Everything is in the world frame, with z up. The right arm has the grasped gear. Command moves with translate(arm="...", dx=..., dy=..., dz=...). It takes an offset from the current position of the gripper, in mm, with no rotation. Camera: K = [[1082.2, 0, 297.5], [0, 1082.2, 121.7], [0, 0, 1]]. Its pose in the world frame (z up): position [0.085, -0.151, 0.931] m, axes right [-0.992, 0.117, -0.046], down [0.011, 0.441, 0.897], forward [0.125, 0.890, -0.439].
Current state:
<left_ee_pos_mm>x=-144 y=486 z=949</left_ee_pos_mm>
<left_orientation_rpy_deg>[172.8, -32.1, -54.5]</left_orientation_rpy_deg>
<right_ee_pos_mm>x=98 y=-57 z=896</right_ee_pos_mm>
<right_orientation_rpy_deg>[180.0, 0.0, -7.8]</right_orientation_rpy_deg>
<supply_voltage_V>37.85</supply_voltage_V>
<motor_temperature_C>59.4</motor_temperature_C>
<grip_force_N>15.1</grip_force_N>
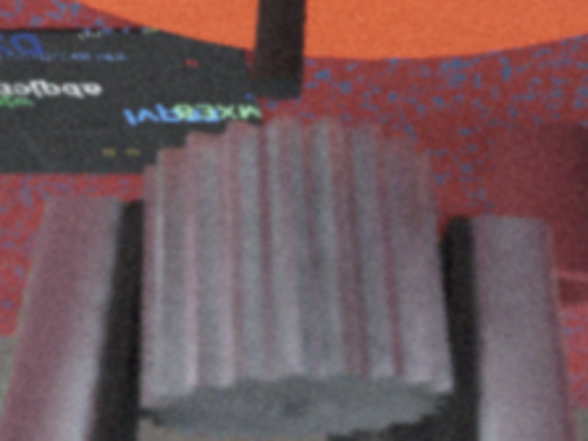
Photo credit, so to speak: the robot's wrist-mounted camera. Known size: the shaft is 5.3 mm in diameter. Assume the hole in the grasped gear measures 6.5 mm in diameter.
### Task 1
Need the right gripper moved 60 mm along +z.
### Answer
translate(arm="right", dx=0, dy=0, dz=60)
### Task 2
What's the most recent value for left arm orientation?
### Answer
[172.8, -32.1, -54.5]
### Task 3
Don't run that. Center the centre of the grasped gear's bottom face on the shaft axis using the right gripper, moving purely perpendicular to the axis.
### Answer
translate(arm="right", dx=2, dy=4, dz=0)
